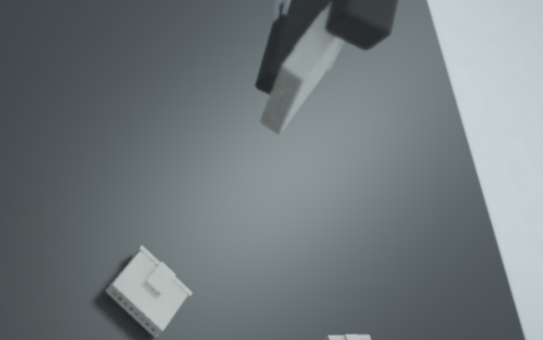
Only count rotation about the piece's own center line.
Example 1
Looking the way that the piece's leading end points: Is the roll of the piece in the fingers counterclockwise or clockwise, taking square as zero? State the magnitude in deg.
clockwise, 16 degrees

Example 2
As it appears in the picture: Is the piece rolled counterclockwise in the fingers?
yes
